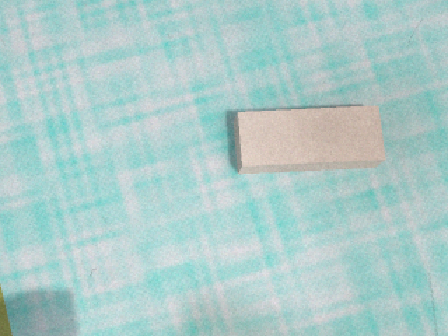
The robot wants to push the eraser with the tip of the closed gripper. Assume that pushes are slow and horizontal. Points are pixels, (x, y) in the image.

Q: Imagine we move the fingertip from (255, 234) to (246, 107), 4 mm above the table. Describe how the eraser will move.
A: It slides, and turns clockwise by about 50° (seen from above).
